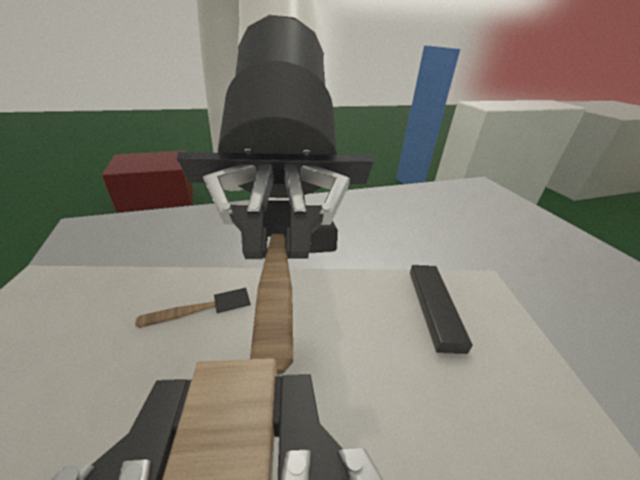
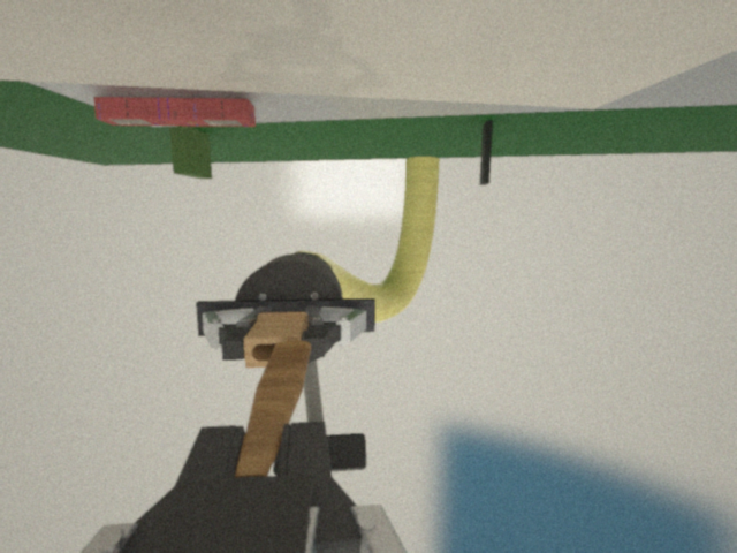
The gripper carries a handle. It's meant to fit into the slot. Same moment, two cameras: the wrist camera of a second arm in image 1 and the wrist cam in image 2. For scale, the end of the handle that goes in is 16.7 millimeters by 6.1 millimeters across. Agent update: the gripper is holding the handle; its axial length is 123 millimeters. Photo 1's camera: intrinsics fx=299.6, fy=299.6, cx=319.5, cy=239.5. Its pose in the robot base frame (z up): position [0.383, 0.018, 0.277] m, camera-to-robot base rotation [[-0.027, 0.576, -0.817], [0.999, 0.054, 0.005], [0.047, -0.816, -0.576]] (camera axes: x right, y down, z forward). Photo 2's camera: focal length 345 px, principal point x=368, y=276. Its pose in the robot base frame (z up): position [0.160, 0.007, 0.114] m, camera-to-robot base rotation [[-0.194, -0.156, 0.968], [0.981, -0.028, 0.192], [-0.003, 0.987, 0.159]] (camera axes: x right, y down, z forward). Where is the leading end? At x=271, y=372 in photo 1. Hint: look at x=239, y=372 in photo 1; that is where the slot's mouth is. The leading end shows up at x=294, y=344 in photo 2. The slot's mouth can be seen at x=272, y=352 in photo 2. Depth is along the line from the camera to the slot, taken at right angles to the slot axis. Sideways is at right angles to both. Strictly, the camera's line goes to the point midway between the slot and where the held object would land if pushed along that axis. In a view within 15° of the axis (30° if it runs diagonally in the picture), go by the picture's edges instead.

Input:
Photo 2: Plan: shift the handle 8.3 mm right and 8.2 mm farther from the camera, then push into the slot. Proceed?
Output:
No. That move goes the wrong way. Swing the handle's tail end 2° closer to the camera, pivoting on its leading end. Move the handle 8.3 mm left and 8.2 mm farther from the camera. Then slide it straight in.
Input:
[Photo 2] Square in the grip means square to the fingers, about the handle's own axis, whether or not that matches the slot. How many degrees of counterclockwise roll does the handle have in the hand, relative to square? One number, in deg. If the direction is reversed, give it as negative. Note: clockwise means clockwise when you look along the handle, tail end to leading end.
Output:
0
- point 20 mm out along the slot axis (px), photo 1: x=246, y=325
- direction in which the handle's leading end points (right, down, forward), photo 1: [0.08, 0.61, -0.78]
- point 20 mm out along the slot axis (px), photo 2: x=264, y=370
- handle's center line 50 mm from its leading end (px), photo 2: x=275, y=402
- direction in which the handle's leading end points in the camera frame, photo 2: [-0.08, -0.20, 0.98]
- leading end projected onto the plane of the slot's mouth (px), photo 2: x=294, y=342
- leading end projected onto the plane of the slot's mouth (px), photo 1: x=270, y=377
